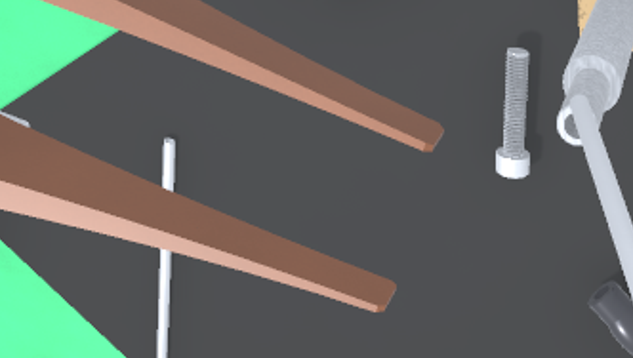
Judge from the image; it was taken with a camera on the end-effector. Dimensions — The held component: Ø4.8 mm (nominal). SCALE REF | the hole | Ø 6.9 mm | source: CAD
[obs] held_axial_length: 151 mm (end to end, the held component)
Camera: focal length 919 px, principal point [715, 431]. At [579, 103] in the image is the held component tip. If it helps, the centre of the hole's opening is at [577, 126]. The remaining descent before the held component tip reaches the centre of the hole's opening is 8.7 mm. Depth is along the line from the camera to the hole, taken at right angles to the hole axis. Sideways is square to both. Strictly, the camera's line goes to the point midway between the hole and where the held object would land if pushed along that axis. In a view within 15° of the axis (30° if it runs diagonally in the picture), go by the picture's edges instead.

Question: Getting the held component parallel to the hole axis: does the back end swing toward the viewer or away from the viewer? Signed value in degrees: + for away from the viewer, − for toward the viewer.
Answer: -1.4
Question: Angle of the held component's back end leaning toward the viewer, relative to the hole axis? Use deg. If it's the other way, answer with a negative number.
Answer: -1.4
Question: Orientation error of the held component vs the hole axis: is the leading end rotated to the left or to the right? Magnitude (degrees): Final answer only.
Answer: 17.4 degrees left
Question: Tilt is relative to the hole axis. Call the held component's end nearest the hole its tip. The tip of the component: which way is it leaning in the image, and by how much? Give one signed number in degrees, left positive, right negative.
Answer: 17.4°
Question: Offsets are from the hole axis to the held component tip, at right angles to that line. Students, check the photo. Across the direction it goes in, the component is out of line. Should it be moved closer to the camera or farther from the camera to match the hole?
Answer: Farther
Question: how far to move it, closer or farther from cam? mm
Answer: farther, 8.8 mm
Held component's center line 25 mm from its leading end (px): [596, 154]
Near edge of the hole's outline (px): [581, 113]
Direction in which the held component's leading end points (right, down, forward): [-0.26, -0.70, 0.67]
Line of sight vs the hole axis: 21.1 degrees
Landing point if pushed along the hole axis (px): [583, 92]
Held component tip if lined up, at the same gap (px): [572, 138]
